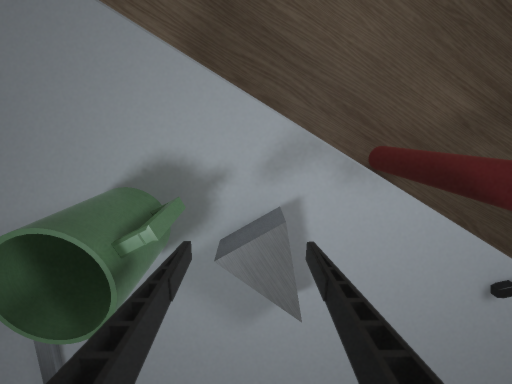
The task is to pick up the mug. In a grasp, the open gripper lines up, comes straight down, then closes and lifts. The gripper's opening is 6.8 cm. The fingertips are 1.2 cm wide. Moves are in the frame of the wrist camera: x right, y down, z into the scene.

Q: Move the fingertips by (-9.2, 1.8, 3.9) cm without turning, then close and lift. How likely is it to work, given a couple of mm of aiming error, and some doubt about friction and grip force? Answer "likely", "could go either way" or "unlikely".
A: likely
